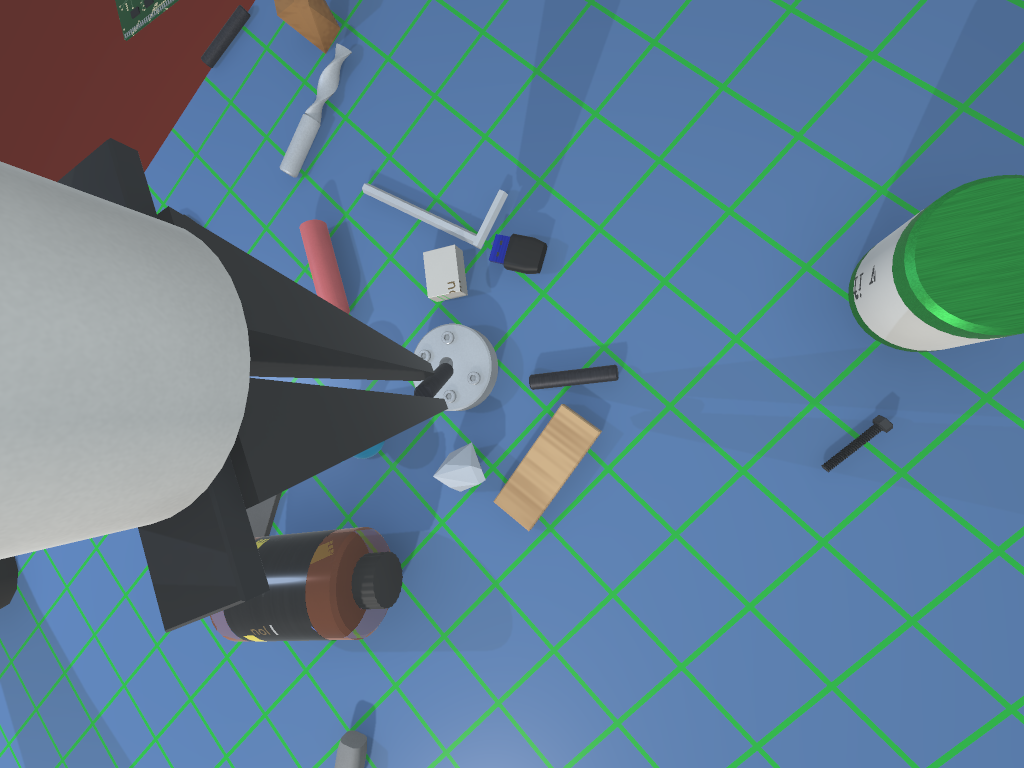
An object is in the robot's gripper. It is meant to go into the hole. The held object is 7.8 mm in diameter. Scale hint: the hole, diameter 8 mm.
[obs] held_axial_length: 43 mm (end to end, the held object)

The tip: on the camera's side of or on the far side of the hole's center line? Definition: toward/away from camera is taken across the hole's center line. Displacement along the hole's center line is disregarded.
Camera's side
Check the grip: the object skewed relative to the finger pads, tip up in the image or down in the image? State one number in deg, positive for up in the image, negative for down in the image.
20.6
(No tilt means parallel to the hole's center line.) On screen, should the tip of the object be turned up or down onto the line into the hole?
down
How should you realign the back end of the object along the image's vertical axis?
Tilt it up
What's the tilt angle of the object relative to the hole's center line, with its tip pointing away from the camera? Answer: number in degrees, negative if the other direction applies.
15.9
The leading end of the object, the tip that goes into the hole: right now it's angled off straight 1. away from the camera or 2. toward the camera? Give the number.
1
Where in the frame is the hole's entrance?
[446, 364]
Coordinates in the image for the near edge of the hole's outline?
[453, 365]
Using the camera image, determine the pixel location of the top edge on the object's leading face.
[446, 364]
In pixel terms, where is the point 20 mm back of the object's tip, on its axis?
[436, 380]
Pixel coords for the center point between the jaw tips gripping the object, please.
[433, 390]
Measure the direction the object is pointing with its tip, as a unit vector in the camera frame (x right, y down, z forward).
[0.07, -0.25, 0.97]
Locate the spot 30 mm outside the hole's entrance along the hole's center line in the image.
[417, 359]
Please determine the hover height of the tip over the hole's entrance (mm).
16
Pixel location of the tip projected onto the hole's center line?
[432, 361]
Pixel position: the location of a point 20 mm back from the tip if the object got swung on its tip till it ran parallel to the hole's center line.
[426, 367]
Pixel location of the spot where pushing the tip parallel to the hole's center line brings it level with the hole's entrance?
[459, 372]
